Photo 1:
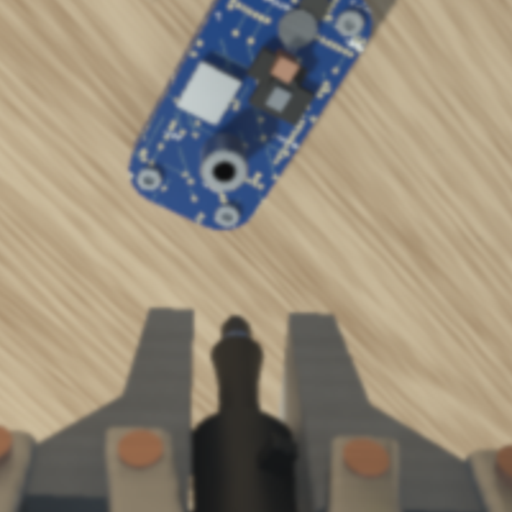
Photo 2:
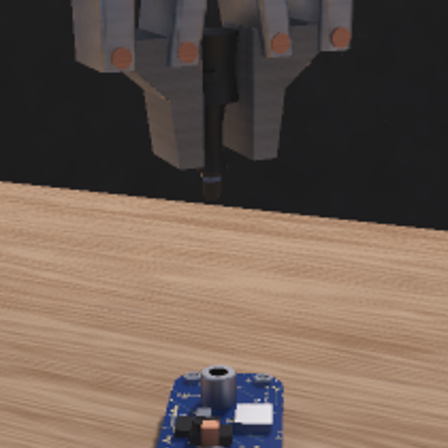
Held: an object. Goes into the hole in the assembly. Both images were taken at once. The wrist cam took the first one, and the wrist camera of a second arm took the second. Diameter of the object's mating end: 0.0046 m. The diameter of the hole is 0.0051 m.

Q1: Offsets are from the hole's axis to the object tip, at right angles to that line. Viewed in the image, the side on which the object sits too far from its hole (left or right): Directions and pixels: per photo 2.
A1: Left
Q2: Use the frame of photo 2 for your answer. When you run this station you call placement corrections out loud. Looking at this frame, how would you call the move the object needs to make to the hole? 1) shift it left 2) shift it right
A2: 2
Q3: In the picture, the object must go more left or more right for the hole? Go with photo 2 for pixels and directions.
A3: More right
